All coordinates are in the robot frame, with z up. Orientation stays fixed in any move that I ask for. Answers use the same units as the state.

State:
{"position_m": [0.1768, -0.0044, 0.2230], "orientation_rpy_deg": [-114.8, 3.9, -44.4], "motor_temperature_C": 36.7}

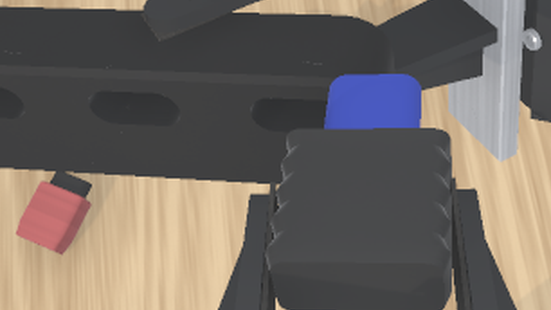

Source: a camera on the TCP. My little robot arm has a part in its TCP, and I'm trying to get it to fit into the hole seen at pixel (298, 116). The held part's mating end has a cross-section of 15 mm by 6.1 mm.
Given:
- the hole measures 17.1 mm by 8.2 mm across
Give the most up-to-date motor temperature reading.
36.7 C
